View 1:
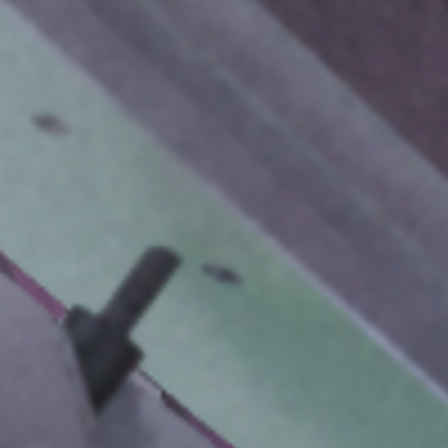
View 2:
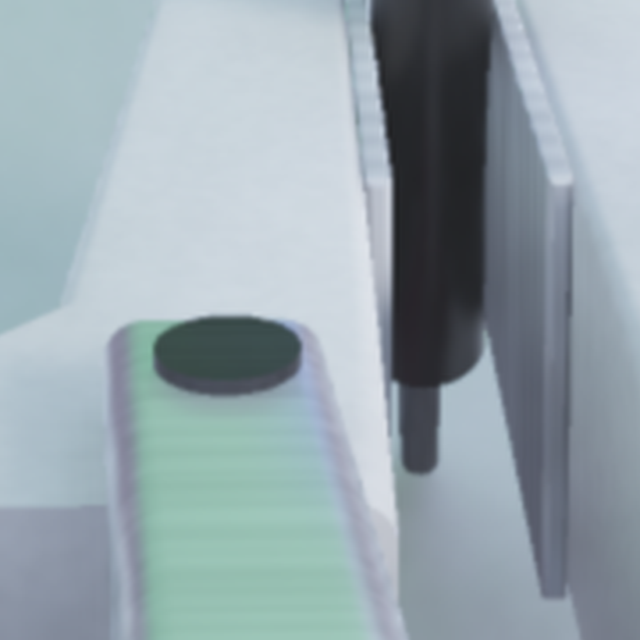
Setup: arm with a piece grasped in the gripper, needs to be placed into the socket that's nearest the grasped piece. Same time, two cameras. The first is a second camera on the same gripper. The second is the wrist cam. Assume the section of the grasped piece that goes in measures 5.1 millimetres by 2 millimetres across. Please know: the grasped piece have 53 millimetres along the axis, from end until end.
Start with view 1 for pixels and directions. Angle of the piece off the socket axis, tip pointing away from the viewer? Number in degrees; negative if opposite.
-3

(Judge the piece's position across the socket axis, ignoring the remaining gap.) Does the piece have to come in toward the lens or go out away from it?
out

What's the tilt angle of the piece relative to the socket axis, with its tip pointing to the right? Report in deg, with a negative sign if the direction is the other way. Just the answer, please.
1

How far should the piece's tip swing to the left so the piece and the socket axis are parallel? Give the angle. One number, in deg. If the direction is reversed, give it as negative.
1

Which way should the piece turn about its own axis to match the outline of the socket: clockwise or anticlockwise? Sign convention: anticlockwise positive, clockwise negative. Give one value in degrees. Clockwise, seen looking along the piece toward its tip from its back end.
-6

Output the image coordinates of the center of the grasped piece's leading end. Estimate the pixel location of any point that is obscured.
(165, 253)

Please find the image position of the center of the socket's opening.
(222, 274)

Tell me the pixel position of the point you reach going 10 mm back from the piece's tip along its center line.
(91, 355)

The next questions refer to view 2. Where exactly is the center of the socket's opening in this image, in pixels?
(325, 454)

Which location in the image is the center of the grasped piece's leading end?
(417, 441)

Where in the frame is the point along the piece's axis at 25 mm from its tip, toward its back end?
(429, 68)

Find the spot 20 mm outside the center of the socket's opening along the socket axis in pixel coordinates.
(325, 179)

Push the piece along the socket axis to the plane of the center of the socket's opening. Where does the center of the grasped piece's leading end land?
(417, 464)

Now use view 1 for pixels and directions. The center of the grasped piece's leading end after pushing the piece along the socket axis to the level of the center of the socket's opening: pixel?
(178, 235)
